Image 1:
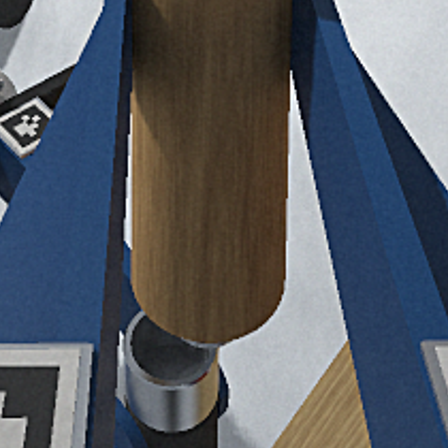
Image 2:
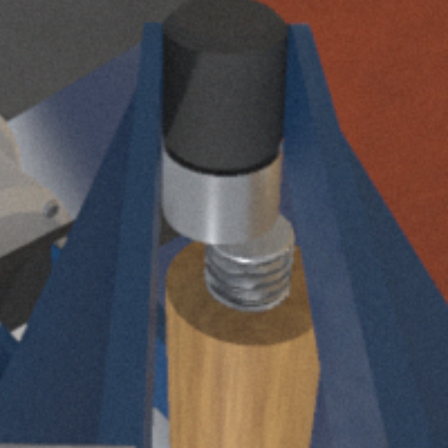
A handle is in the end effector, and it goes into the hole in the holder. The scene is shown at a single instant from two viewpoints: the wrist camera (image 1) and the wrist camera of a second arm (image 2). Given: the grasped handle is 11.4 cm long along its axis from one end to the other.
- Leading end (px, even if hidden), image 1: (207, 313)
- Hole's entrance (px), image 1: (170, 341)
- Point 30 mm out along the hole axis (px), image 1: (169, 232)
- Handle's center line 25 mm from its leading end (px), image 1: (208, 222)
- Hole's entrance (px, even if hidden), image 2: (220, 208)
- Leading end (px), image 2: (250, 229)
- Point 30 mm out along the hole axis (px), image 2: (217, 348)
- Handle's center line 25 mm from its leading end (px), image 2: (244, 339)
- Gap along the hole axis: 7.6 mm
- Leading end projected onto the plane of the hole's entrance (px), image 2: (251, 192)
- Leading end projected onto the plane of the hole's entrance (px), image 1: (206, 340)

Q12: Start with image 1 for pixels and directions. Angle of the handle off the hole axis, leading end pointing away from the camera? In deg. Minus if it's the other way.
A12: 1

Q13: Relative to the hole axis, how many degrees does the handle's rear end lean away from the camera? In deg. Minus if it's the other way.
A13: -1

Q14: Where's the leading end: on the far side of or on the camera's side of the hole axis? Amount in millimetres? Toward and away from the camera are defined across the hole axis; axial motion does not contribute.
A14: 0.5 mm to the far side
